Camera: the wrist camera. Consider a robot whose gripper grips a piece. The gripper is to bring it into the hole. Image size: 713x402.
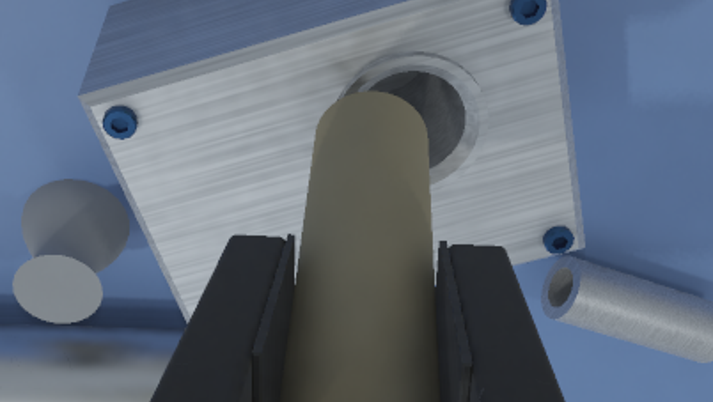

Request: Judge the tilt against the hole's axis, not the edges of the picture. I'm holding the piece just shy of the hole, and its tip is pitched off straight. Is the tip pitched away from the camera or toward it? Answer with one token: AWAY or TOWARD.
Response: TOWARD
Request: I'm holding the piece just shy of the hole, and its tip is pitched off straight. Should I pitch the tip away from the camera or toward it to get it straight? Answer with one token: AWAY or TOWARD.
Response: AWAY
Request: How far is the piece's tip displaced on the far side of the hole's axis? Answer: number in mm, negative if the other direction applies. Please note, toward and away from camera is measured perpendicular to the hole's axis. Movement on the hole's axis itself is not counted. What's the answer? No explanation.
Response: -5.9
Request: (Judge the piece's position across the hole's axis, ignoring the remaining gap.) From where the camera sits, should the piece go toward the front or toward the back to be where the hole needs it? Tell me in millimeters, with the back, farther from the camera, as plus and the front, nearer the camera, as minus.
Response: +5.9 mm
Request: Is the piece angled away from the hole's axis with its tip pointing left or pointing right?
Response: right
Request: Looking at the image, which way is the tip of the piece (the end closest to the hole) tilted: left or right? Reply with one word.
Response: right
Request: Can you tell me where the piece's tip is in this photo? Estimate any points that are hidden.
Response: [371, 134]
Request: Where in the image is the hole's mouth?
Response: [410, 130]
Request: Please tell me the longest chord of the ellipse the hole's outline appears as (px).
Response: 118
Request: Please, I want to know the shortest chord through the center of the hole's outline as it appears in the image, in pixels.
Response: 101
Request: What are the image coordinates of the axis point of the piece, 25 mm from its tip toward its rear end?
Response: [367, 231]
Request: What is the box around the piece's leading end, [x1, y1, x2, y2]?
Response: [328, 96, 414, 169]
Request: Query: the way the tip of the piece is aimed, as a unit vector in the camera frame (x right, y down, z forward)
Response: [0.07, -0.64, 0.76]
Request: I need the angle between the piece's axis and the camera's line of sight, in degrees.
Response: 32
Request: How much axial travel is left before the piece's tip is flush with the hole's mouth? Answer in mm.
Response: 7.9 mm
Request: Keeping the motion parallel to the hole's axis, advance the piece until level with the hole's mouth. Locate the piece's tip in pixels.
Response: [365, 111]
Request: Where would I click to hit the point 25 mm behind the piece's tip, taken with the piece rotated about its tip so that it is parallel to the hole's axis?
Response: [393, 220]
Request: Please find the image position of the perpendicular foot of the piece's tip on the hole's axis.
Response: [417, 152]
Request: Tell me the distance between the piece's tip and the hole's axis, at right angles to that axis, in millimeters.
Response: 8.6
